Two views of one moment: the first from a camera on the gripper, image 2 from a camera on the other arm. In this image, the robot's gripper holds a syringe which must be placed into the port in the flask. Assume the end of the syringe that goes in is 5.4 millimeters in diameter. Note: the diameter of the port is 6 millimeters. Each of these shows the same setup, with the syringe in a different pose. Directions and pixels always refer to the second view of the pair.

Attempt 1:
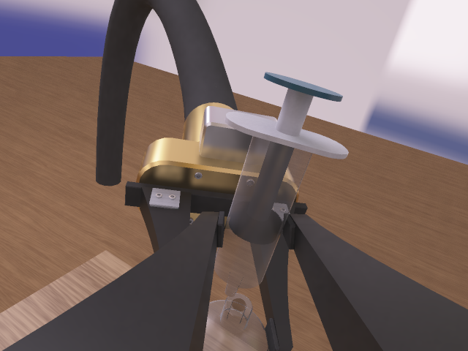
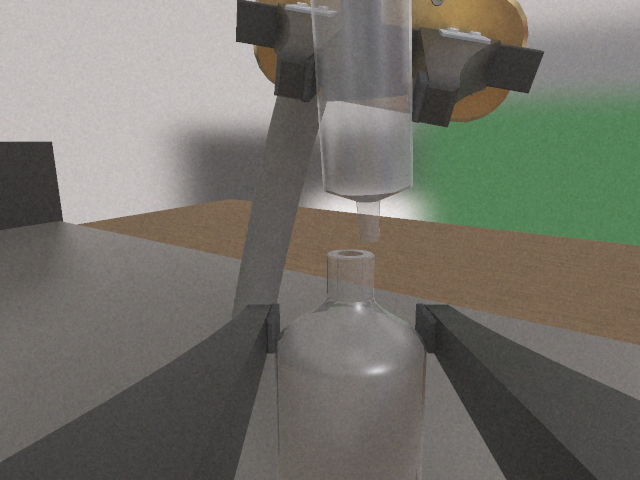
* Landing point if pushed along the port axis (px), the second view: (369, 255)
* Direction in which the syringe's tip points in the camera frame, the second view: [0.07, 0.96, 0.28]

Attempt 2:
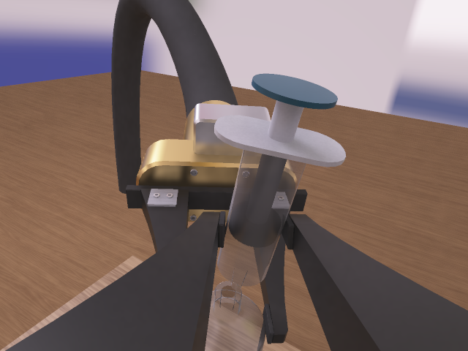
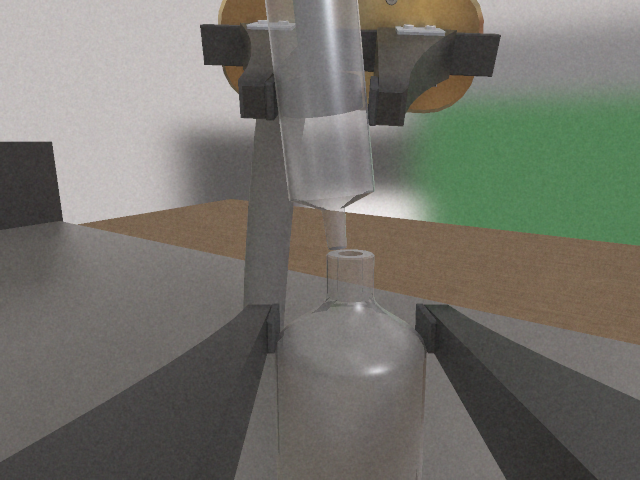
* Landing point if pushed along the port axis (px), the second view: (337, 254)
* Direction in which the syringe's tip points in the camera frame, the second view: [0.11, 0.98, 0.15]

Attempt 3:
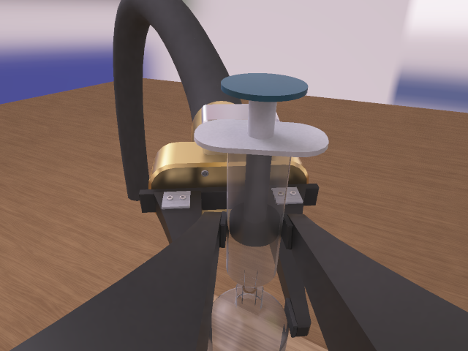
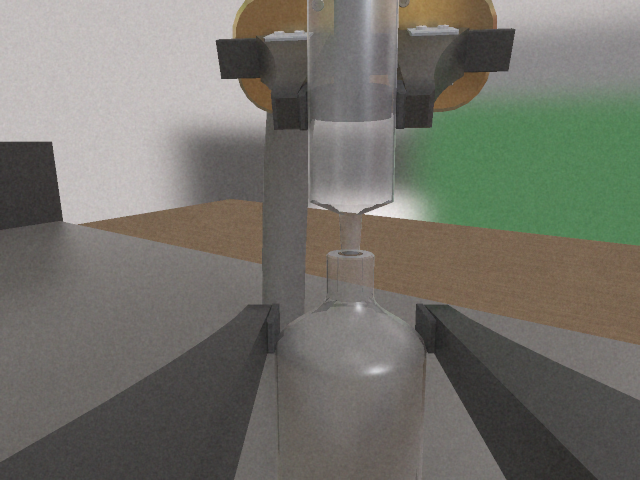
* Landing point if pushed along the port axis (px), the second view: (350, 253)
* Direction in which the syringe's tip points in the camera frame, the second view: [0.00, 0.99, 0.16]

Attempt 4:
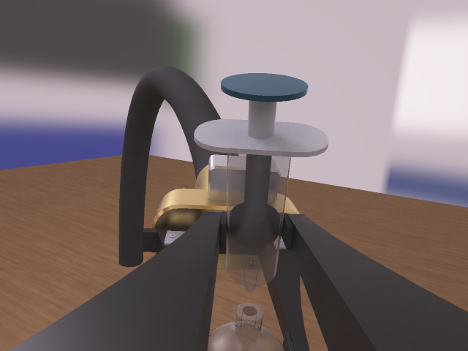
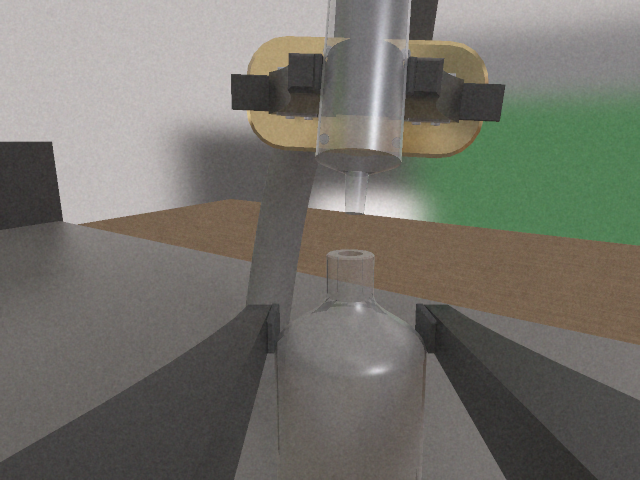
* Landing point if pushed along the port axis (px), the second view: (353, 255)
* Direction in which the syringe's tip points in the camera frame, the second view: [-0.08, 0.99, -0.09]
